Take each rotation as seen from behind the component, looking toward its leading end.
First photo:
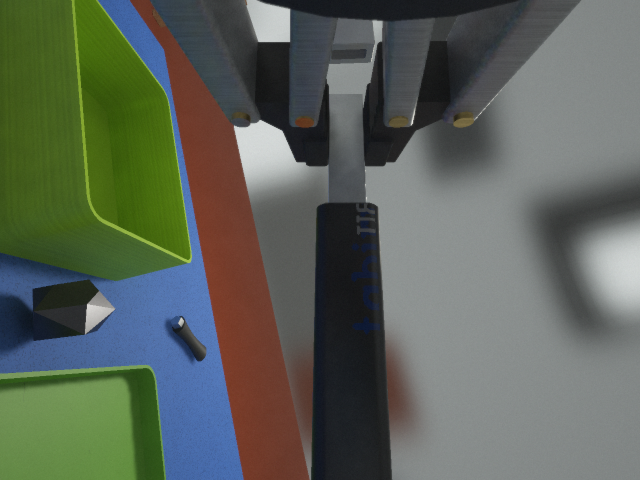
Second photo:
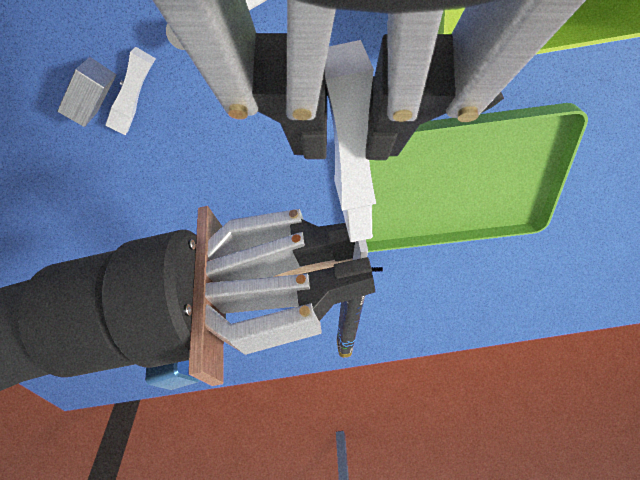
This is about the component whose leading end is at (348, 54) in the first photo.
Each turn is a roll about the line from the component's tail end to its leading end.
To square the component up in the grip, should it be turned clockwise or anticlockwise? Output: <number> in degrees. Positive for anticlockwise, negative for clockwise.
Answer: -10
